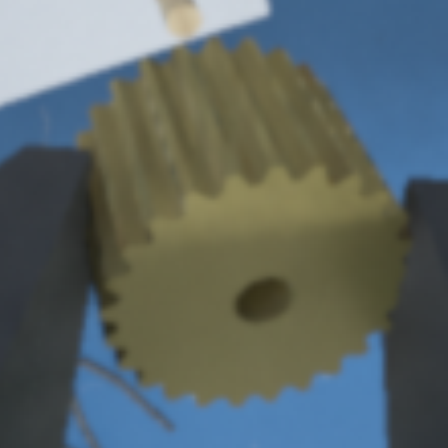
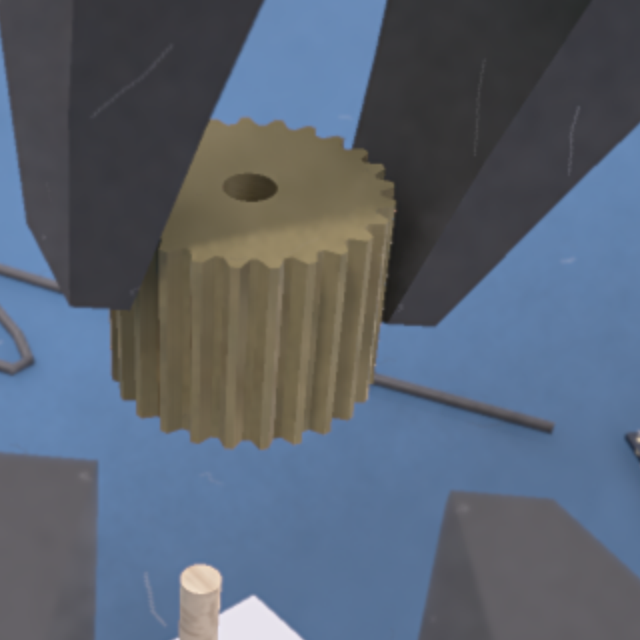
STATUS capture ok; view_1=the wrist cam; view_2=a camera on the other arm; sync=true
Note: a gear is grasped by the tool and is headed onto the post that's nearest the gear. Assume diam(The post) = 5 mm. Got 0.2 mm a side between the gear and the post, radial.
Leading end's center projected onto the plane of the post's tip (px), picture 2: [229, 575]
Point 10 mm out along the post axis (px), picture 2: [203, 520]
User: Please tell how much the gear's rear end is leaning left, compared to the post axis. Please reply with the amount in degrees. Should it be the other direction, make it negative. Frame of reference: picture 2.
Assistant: +1
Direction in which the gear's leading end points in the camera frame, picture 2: [-0.03, 0.72, 0.69]
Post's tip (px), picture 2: [200, 579]
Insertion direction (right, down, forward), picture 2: [-0.05, 0.72, 0.69]
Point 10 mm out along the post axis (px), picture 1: [199, 57]
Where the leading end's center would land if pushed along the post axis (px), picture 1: [158, 20]
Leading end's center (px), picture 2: [242, 364]
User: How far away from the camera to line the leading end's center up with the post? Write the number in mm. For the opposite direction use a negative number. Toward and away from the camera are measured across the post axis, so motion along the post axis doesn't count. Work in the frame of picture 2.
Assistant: -0.9
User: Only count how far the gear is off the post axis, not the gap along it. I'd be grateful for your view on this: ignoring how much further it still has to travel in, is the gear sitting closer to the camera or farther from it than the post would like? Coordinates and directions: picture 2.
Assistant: farther
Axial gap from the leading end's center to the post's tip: 32.5 mm
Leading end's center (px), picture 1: [208, 158]
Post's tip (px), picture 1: [184, 22]
